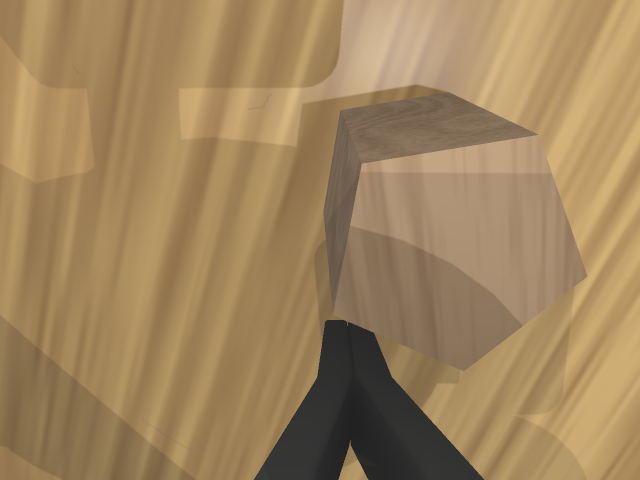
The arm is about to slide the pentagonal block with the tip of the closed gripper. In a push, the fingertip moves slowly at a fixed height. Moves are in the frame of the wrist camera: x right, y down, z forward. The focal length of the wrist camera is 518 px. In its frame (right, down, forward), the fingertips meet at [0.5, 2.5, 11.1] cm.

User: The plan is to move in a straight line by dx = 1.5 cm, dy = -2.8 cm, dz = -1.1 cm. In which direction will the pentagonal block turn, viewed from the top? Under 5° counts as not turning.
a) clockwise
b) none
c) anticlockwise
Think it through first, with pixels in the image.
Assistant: The push goes from [345, 354] to [426, 223].
In the image, it goes mostly up.
The center of mass is at [423, 206]. Projected to the push's height, it's at [413, 191].
The push's line passes right of the center of mass.
Pushing up, right of the center of mass, turns it counterclockwise.
Answer: c

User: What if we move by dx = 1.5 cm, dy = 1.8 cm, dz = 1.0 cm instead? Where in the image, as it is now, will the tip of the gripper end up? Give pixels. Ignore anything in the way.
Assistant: [409, 421]
